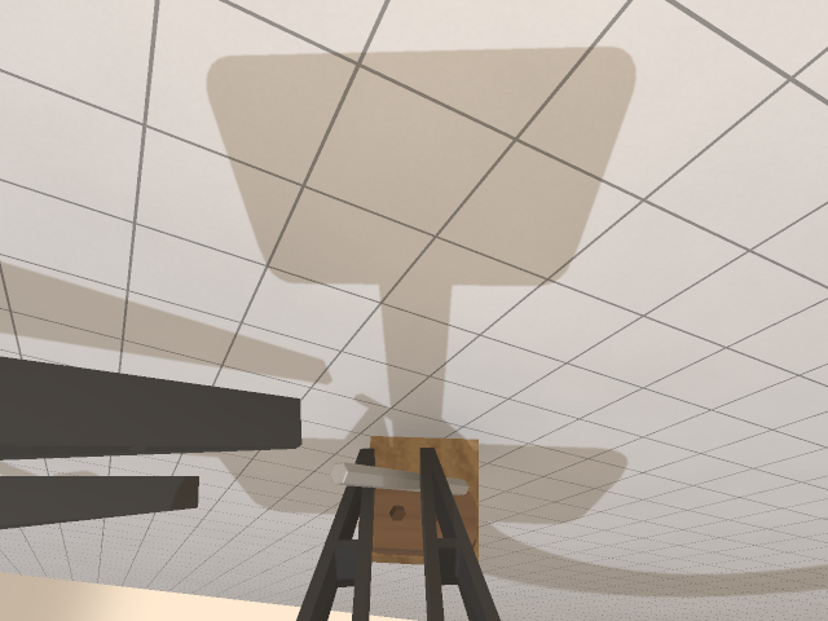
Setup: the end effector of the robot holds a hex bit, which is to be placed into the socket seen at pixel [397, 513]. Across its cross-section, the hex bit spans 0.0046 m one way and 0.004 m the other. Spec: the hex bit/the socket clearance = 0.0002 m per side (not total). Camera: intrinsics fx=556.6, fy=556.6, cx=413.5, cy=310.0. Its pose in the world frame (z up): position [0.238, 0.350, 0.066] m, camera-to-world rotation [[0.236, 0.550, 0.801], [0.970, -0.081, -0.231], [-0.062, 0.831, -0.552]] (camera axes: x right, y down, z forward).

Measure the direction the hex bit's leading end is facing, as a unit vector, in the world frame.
[0.94, 0.24, -0.23]
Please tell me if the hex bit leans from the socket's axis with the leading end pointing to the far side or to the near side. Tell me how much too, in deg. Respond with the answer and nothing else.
far side, 8°
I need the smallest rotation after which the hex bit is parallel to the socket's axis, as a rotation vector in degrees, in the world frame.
[-2, -13, -23]
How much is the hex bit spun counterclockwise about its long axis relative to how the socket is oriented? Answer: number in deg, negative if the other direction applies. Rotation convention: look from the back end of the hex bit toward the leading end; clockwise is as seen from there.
5
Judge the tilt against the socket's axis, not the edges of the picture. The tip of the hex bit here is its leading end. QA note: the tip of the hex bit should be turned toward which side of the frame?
Left
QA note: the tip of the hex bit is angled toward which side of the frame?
Right
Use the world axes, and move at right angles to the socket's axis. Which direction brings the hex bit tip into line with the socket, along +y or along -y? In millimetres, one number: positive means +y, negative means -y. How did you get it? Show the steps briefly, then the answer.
Move right ≈ -19.8 mm, along [0.16, 0.96, -0.24]
Move to the far side ≈ -3.0 mm, along [-0.04, -0.23, -0.97]
y: -19.8 × 0.96 + -3.0 × -0.23 = -18.3 mm
Answer: -18.3
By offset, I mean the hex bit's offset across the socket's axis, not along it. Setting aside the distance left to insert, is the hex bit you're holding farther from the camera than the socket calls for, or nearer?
Farther
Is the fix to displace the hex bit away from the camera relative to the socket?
No
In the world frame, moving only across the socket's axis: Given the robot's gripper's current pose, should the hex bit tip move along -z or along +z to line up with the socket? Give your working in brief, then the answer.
Move right ≈ -19.8 mm, along [0.16, 0.96, -0.24]
Move to the far side ≈ -3.0 mm, along [-0.04, -0.23, -0.97]
z: -19.8 × -0.24 + -3.0 × -0.97 = 7.7 mm
Answer: +z
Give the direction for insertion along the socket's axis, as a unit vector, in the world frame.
[0.99, -0.16, 0.00]
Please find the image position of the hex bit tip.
[462, 487]
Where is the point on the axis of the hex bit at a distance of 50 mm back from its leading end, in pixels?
[369, 476]
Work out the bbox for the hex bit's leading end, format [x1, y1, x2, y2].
[455, 480, 469, 495]
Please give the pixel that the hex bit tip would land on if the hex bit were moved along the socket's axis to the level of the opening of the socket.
[462, 489]
